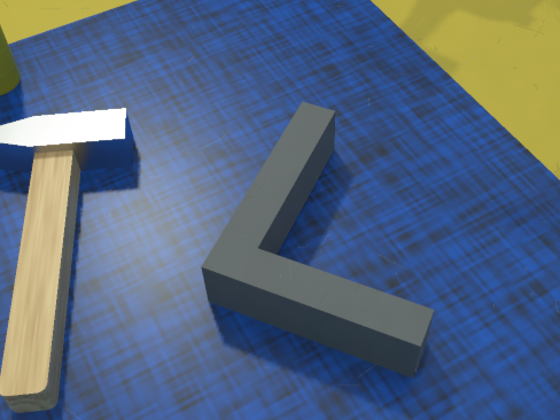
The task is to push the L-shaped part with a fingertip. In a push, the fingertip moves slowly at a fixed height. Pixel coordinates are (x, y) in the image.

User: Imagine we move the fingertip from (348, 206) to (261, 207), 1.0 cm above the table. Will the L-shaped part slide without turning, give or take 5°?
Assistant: No
